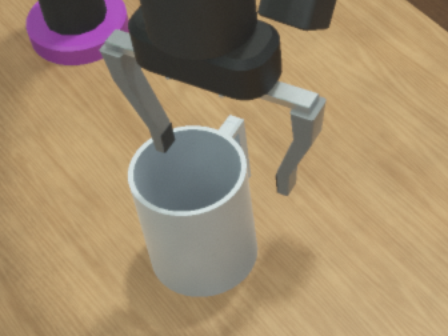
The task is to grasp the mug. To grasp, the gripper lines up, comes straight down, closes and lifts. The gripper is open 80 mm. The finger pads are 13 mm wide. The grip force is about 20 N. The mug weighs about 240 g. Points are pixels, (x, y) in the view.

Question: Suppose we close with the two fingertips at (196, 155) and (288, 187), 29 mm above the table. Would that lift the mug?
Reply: Yes.
